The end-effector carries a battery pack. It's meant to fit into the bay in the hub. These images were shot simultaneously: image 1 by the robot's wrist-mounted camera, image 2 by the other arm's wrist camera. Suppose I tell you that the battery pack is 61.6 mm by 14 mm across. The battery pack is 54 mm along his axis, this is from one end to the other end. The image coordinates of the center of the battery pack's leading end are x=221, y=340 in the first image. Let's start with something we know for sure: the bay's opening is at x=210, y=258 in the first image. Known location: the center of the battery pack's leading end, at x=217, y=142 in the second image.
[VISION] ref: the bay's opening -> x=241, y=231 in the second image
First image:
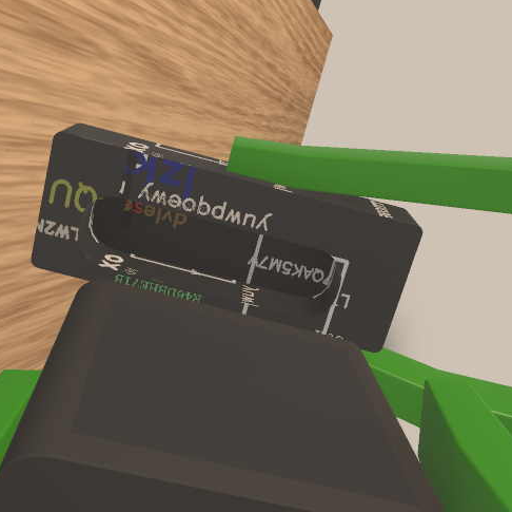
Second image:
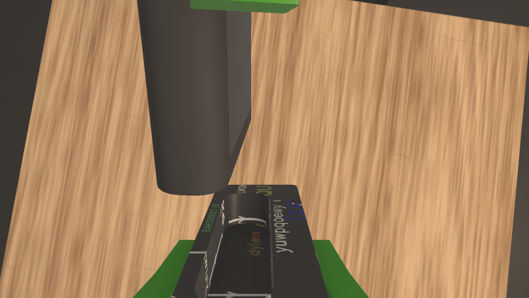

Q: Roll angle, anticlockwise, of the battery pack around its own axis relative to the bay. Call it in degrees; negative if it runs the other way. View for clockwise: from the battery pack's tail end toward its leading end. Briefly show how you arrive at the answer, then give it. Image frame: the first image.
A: Across its leading end, its midline runs from x=72, y=304 to x=360, y=374
Matched to the bay, that would run from x=71, y=310 to x=362, y=369
So it's rolled about 3° clockwise
Answer: -3
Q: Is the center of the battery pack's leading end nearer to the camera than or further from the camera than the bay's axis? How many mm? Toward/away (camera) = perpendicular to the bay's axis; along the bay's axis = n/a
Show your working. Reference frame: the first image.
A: The first image: leading end at x=221, y=340, bay at x=210, y=258
The second image: leading end at x=217, y=142, bay at x=241, y=231
Let g be the gap along the axis, d the offset away from the first image's camera, and s the offset to the right in the first image
s ≈ 5.8 mm
In the first image it looks 15.8 mm out along the axis: 0.34 g + 0.94 d - 0.05 s = 15.8
In the second image it looks 23.7 mm out along the axis: 0.88 g - 0.47 s = 23.7
Solving: g = 30.0 mm, d = 6.3 mm
Answer: Further, 6.3 mm
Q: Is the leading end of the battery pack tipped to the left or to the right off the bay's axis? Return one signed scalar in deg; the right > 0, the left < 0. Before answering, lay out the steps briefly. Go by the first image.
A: Leading end at x=221, y=340
30 mm back along its center line: x=229, y=429
If it were straight, that would be at x=210, y=427
The difference has a component of 19.3 px to the right
At about 6.25 px/mm, that's 19.3 / 6.25 = 3.1 mm
Its tail end leans asin(3.1 / 30) = 6° that way, so its leading end points to the left
Answer: -6
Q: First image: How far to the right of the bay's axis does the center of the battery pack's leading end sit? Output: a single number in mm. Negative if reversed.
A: 5.8
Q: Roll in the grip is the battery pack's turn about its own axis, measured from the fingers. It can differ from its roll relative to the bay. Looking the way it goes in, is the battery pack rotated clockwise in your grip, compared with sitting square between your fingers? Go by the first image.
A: Yes
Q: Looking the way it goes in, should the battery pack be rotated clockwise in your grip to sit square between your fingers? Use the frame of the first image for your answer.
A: No
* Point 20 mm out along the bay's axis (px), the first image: x=203, y=289
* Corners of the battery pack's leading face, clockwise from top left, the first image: x=80, y=272, x=371, y=346, x=349, y=403, x=64, y=335
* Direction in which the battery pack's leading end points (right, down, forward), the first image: [-0.08, -0.27, 0.96]
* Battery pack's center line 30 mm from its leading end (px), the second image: x=213, y=25
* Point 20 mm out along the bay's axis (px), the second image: x=240, y=171
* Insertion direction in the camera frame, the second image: [0.00, 0.97, 0.23]
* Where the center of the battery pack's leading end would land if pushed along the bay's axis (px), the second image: x=221, y=242
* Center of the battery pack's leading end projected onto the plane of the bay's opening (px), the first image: x=228, y=285
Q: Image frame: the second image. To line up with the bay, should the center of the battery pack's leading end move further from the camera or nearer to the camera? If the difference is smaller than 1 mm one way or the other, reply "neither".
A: Further
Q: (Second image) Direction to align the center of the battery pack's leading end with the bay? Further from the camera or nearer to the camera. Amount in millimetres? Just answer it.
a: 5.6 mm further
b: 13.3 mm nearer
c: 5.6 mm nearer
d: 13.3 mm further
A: a
